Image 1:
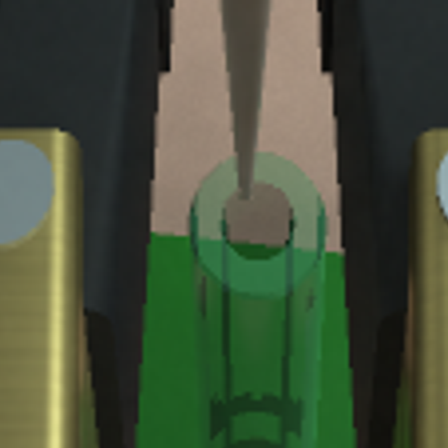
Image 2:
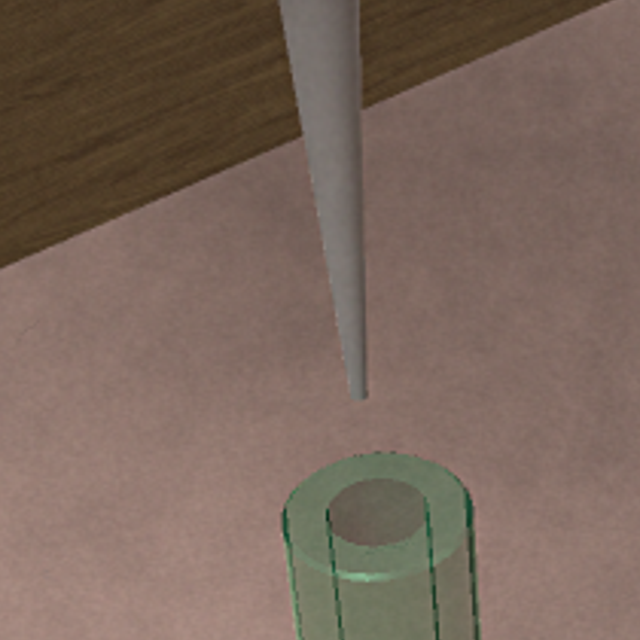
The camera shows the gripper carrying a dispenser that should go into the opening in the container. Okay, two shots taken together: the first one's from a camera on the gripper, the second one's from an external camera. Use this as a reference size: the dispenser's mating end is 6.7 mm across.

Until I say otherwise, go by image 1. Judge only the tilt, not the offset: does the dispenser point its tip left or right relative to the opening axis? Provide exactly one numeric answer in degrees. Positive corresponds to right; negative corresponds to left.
0
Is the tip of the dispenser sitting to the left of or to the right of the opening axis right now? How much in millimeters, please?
1.3 mm left
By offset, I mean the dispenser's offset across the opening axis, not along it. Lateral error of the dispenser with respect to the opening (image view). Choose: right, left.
Left
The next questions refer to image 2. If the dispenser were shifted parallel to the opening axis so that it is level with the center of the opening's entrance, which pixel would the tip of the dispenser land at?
x=368, y=488
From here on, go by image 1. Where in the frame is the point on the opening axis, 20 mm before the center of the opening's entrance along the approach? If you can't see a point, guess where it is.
x=258, y=104
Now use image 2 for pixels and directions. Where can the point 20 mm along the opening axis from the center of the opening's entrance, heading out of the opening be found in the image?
x=357, y=312
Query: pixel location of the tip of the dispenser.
x=359, y=395
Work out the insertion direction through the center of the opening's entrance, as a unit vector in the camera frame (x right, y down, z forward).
[-0.07, 0.75, 0.66]
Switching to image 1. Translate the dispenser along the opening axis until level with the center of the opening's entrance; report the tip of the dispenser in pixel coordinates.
x=245, y=246
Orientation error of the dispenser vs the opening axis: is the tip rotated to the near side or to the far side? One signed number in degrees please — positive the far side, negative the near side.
0
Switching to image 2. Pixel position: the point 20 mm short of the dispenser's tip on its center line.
x=337, y=183
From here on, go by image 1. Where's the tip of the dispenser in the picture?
x=245, y=192
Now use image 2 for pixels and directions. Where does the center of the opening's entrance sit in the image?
x=377, y=511
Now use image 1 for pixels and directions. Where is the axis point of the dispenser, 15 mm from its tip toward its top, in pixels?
x=245, y=101
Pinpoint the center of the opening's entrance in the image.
x=257, y=220
